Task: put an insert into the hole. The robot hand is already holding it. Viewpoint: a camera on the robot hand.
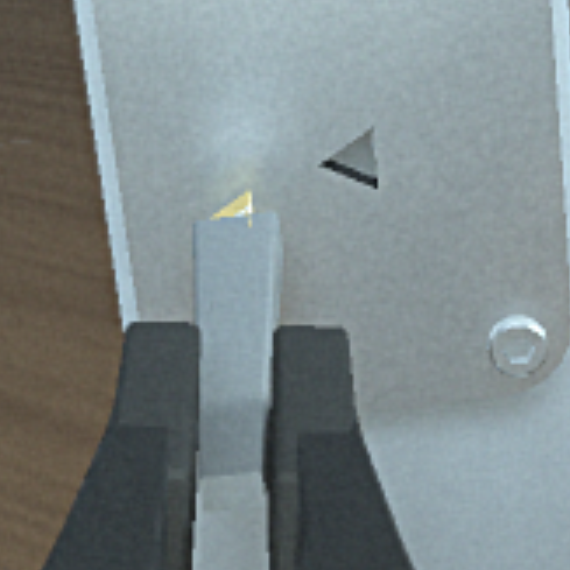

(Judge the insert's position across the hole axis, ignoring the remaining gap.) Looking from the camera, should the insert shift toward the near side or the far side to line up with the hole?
Near side

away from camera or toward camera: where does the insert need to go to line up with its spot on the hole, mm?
toward camera, 4.1 mm

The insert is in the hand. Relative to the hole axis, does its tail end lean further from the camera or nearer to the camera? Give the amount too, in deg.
Further, 1.7°

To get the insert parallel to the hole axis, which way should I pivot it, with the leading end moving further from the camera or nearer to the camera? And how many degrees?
Further, 1.7°

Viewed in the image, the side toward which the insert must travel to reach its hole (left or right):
Right

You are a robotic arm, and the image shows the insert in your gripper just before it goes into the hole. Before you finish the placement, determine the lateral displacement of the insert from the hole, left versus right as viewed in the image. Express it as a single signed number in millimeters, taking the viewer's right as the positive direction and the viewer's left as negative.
-11.3 mm

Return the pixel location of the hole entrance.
[356, 161]

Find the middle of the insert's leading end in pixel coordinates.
[238, 214]

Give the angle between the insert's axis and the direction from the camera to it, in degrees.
20.9°

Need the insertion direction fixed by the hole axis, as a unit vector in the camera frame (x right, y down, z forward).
[0.05, -0.35, 0.93]

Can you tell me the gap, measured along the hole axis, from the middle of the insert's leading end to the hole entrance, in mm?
1.8 mm

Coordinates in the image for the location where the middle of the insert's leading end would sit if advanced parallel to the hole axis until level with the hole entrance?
[238, 208]
